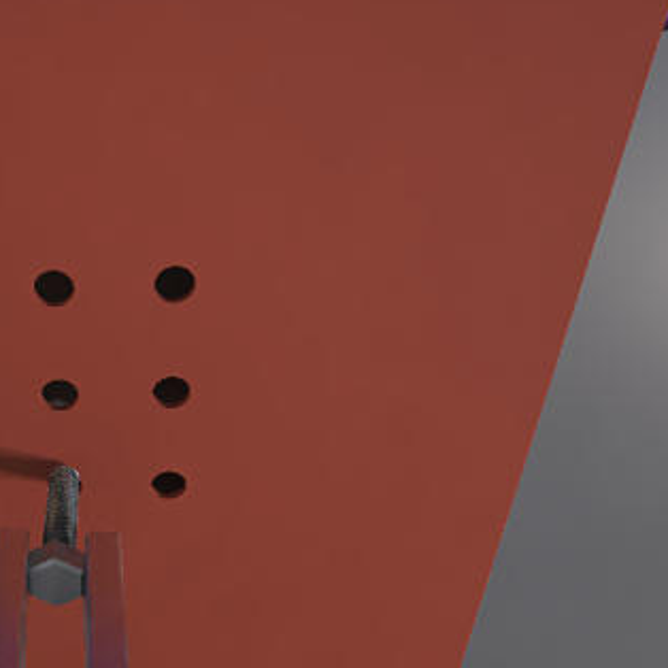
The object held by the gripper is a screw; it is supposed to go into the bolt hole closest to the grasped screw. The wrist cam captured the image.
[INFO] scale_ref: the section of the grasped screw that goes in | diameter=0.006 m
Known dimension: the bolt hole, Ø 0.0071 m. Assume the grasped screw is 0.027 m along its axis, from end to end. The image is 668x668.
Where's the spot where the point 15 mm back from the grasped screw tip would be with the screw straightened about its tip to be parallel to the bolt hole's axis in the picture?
x=63, y=534
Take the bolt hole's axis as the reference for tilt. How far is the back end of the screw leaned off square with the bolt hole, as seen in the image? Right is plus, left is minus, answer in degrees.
-2°
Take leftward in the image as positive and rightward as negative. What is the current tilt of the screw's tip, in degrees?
-2°
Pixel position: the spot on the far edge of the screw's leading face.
x=64, y=488
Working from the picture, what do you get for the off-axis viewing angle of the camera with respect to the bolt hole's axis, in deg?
42°
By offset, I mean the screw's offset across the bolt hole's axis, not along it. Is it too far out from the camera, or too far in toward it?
Too far in toward the camera, 4 mm.
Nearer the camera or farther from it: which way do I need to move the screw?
Farther from it.
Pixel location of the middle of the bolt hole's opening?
x=64, y=487
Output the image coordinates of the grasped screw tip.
x=64, y=477
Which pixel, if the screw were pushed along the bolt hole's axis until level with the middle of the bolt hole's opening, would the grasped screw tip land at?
x=64, y=472
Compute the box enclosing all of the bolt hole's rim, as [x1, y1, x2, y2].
[47, 473, 82, 500]
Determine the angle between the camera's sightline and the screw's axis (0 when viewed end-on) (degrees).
39°
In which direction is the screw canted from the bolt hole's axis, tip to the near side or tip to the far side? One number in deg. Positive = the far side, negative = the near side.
2
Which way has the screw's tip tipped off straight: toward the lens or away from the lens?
Away from the lens, by 2°.
